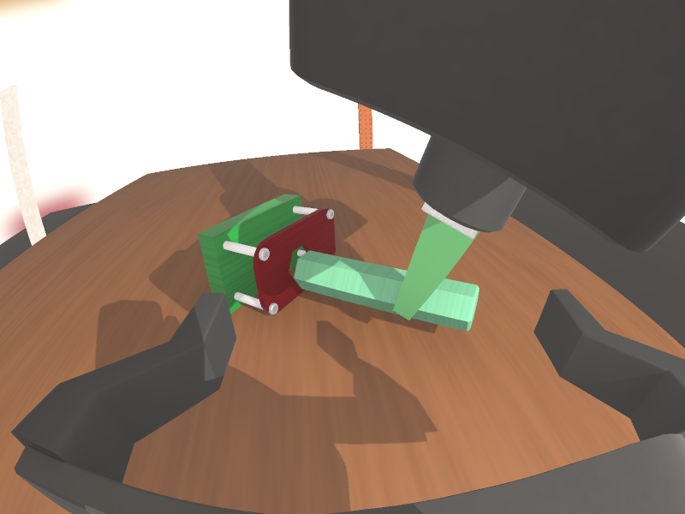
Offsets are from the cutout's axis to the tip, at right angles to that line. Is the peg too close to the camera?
Yes.

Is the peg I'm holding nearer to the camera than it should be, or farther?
It's nearer than it should be.

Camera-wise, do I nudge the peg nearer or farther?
farther

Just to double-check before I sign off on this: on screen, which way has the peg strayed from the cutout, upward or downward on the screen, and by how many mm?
Downward, 3 mm

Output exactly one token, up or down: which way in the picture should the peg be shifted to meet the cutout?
up

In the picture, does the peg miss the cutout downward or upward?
It misses downward in the picture.
